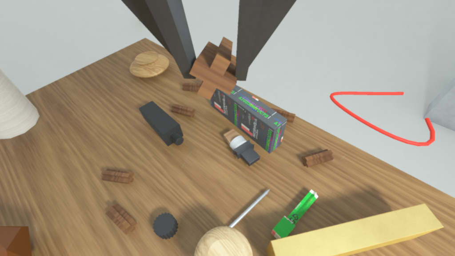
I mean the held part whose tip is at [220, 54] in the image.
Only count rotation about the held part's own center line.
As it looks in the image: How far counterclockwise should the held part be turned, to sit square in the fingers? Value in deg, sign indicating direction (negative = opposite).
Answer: 27
